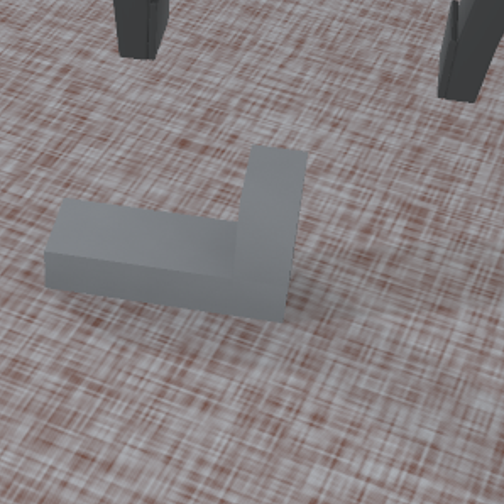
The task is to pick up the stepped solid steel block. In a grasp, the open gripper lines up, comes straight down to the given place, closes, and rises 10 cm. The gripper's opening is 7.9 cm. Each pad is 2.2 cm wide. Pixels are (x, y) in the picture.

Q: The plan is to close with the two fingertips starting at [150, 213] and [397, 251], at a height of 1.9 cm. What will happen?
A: It's held firmly, and lifts cleanly.
